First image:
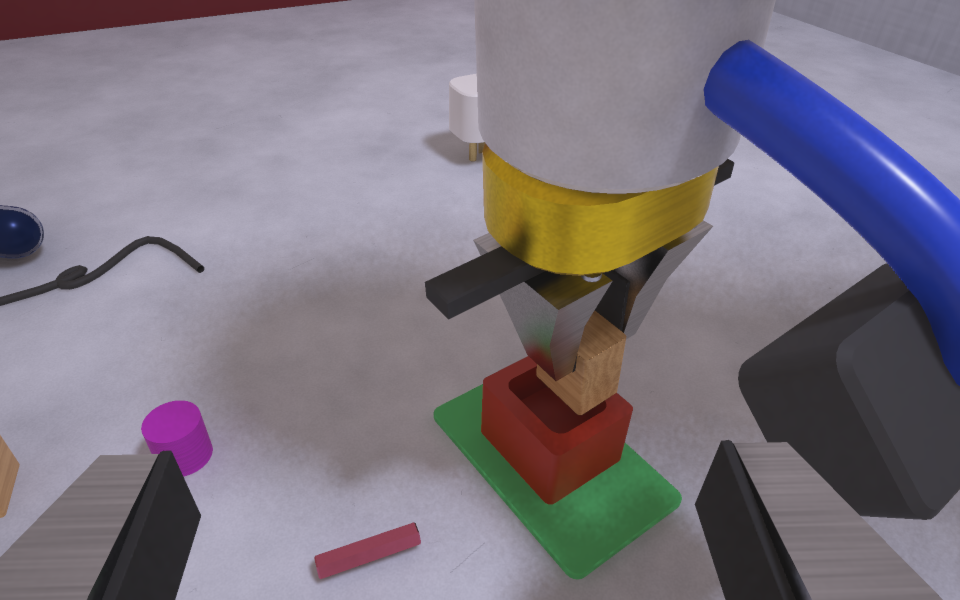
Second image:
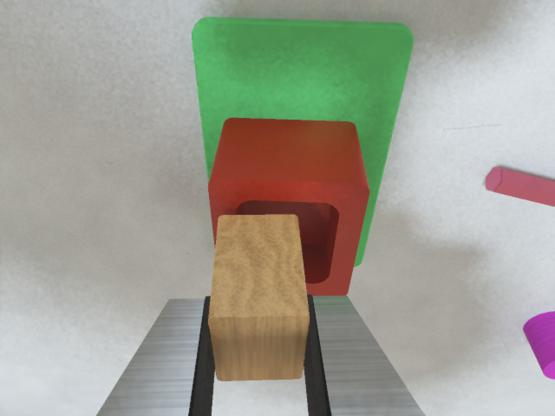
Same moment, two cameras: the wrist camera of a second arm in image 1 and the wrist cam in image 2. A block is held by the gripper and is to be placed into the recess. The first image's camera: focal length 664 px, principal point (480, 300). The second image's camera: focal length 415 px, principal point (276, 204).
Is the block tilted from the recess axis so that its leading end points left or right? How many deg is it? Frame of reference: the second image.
Left, 4 deg
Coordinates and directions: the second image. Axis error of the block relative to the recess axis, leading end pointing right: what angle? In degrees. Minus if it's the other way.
-4
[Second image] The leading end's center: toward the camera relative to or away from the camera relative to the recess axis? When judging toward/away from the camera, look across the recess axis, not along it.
Toward
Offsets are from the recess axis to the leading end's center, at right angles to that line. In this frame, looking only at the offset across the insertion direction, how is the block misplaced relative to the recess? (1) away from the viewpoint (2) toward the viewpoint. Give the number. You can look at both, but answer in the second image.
2
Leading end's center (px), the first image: (576, 382)
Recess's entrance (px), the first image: (556, 394)
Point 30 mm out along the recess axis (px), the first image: (566, 327)
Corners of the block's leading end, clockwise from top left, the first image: (535, 374), (573, 352), (618, 391), (579, 416)
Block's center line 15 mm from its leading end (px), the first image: (579, 351)
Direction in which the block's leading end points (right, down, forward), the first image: [0.03, 0.74, 0.67]
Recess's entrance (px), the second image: (285, 245)
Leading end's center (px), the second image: (258, 250)
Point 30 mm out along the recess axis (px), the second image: (283, 362)
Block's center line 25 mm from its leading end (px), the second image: (259, 348)
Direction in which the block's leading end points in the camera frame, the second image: [-0.04, -0.65, 0.76]
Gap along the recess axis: 3.7 mm
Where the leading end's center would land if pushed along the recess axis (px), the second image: (259, 238)
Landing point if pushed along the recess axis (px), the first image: (575, 390)
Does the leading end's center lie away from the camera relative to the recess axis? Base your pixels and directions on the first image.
Yes
